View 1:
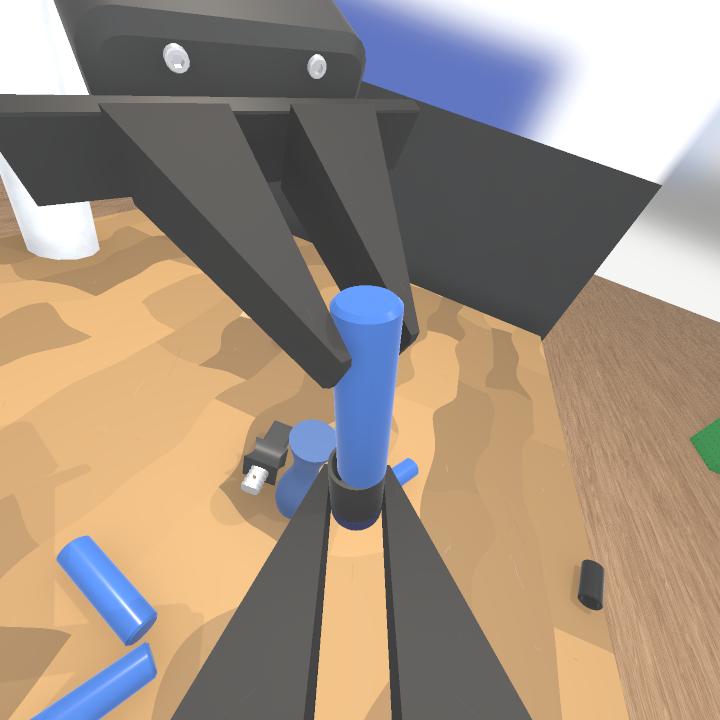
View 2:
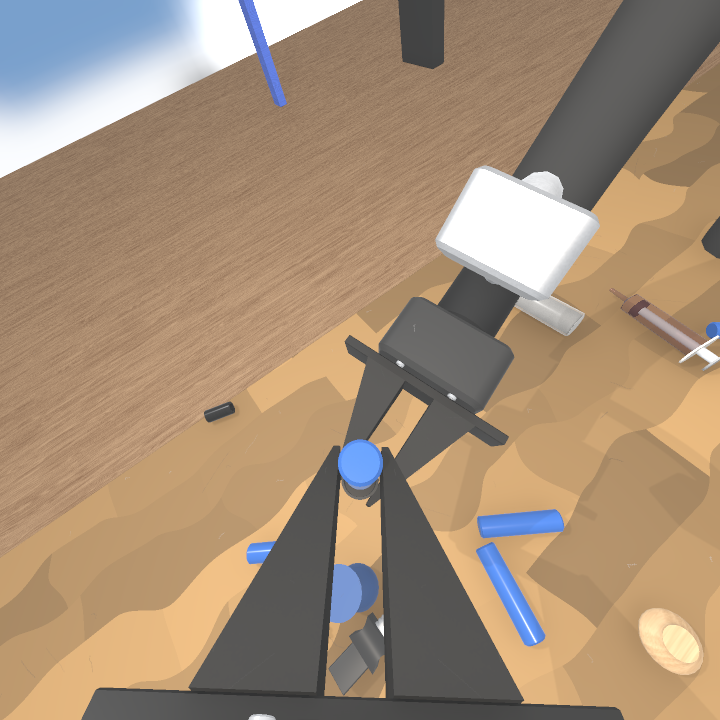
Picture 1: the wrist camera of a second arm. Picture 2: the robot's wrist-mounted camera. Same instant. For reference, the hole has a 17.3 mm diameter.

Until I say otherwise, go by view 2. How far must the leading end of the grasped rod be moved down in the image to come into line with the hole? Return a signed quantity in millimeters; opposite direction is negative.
3.0

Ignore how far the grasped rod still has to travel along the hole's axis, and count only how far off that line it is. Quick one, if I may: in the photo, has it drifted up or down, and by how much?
Up, 3.0 mm

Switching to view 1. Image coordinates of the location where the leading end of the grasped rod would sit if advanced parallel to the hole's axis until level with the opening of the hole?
(361, 469)

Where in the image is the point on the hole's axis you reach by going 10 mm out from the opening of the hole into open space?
(357, 444)

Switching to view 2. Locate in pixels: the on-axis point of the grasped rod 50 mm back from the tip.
(360, 465)

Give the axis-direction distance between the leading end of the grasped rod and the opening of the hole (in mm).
1.1 mm

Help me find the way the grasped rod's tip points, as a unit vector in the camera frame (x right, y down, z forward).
[0.00, 0.39, 0.92]

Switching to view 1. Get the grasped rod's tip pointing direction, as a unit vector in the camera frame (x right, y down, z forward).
[-0.01, 0.79, 0.61]

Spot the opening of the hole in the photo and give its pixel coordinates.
(356, 463)

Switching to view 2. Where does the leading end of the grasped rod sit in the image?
(360, 473)

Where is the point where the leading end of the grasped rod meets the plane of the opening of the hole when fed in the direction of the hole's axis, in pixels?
(360, 473)

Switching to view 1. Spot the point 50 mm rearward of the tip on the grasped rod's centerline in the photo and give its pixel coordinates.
(365, 344)

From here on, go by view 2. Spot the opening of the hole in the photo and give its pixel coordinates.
(360, 479)

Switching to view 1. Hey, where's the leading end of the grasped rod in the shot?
(361, 467)
